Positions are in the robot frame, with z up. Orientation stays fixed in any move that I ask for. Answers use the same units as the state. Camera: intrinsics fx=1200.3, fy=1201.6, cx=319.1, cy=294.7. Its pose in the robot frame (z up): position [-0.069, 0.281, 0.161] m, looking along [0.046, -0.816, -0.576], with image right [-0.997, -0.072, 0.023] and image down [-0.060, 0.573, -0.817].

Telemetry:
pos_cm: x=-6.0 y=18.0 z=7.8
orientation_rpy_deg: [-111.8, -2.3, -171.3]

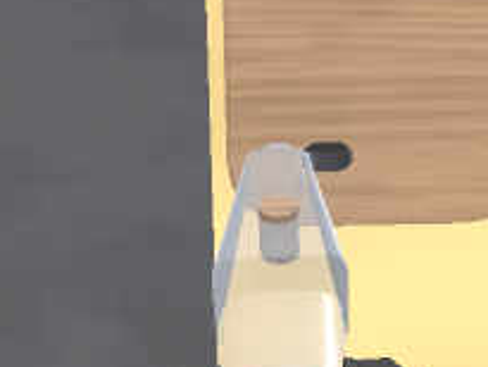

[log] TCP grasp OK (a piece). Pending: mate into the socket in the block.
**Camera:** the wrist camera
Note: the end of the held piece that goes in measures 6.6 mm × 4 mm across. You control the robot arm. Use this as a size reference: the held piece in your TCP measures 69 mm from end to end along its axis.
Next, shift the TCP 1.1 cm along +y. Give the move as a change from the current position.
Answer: x=0.0 y=1.1 z=0.0

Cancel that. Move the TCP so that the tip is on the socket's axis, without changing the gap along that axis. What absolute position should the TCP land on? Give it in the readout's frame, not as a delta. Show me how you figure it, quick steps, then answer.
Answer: Now at x=-6.0 y=18.0 z=7.8
Move by x=-0.8 y=-0.1 z=-0.4
x: -6.0 - 0.8 = -6.8
y: 18.0 - 0.1 = 17.9
z: 7.8 - 0.4 = 7.4
So: x=-6.8 y=17.9 z=7.4
